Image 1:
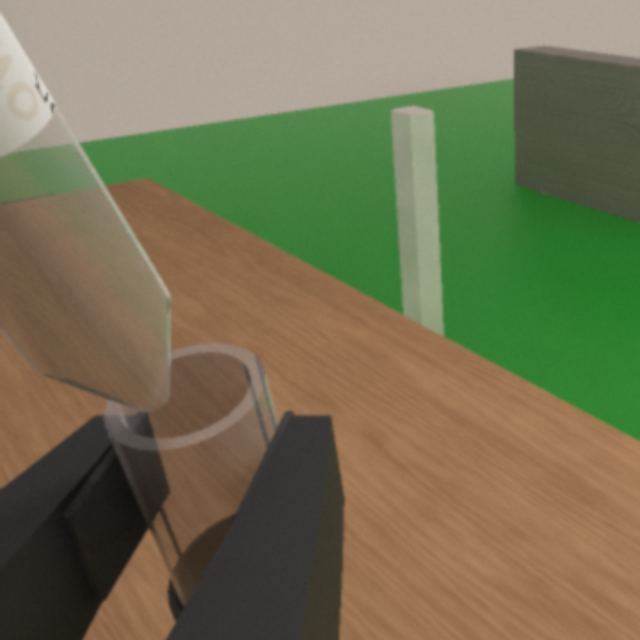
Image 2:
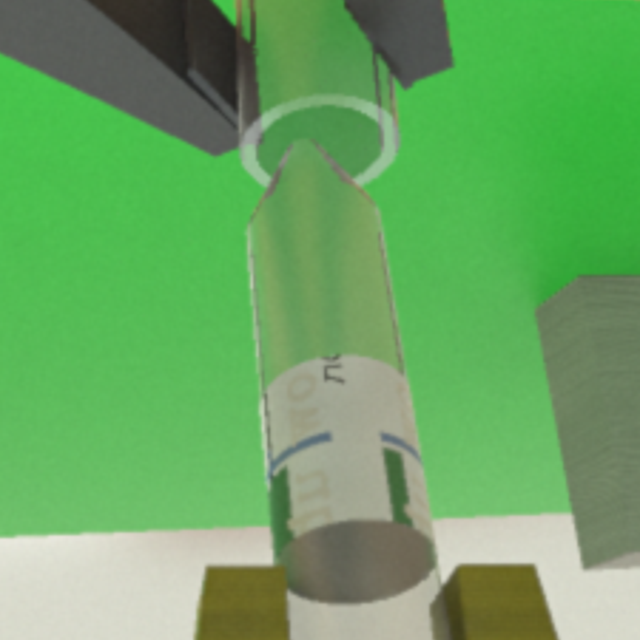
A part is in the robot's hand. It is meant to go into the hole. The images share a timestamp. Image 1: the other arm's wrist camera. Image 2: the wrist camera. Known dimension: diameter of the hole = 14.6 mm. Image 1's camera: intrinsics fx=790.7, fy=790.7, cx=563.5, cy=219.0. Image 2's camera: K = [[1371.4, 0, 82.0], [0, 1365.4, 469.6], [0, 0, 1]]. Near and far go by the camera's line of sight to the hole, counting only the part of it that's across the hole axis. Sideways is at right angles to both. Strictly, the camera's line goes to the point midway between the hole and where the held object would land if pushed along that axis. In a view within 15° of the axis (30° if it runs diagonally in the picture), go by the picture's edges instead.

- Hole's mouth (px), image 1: (187, 392)
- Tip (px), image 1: (153, 399)
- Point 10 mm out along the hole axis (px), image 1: (164, 328)
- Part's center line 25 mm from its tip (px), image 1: (34, 231)
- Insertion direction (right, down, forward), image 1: [0.00, 0.85, 0.53]
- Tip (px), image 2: (303, 150)
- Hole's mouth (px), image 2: (319, 148)
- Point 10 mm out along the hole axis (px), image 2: (324, 219)
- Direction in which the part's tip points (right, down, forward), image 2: [0.01, -0.81, 0.59]
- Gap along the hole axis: 4 mm
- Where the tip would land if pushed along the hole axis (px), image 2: (301, 119)
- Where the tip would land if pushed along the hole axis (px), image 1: (164, 427)

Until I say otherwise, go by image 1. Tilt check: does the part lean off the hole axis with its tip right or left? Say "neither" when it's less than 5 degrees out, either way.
Right

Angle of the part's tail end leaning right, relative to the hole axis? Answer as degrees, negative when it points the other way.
-10

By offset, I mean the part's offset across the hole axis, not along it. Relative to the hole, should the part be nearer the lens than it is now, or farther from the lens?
Farther

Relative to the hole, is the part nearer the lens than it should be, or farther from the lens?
Nearer

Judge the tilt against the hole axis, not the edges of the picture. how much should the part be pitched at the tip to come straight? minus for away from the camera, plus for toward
+3°
